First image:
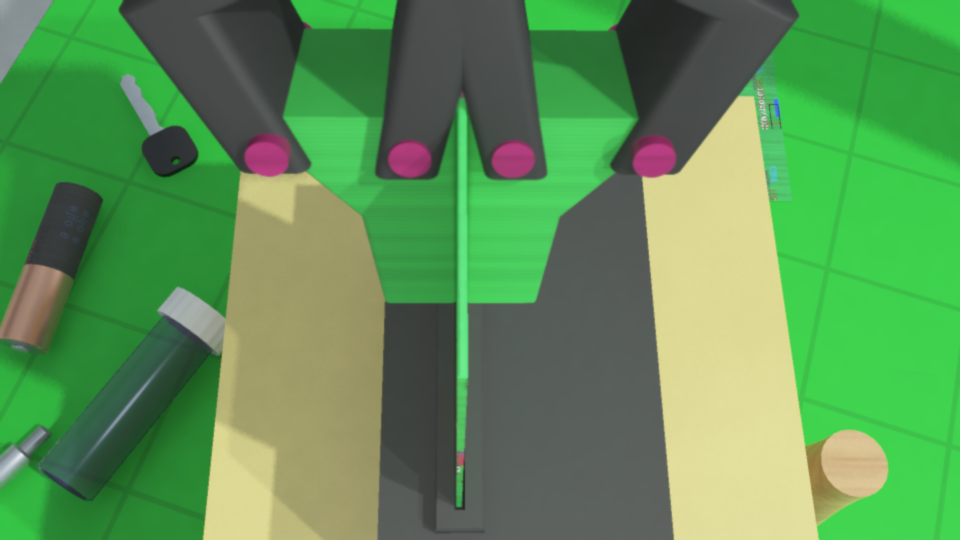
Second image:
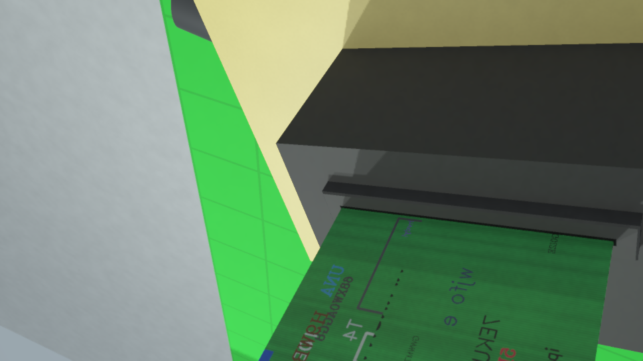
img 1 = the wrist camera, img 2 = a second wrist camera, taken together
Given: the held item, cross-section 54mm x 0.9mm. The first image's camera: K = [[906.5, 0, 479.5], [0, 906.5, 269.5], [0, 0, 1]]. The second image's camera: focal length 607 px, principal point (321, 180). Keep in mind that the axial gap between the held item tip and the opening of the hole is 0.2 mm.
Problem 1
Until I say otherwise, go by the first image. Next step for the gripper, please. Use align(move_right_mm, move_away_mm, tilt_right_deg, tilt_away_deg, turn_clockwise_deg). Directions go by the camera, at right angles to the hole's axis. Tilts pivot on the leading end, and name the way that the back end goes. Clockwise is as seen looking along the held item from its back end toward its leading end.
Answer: align(0.1, 0.0, 0, 0, 0)
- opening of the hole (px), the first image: (459, 361)
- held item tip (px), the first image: (458, 361)
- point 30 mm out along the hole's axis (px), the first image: (460, 308)
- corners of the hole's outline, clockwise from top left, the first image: (454, 232), (463, 232), (464, 507), (454, 507)
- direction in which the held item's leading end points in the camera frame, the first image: [-0.03, 0.38, 0.92]
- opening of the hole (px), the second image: (463, 223)
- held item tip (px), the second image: (463, 223)
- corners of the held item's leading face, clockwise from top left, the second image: (347, 208), (604, 239), (604, 243), (348, 210)
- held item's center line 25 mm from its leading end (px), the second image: (424, 328)
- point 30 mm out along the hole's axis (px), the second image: (416, 352)
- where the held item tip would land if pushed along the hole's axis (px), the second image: (463, 223)
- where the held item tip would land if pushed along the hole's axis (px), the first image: (458, 361)
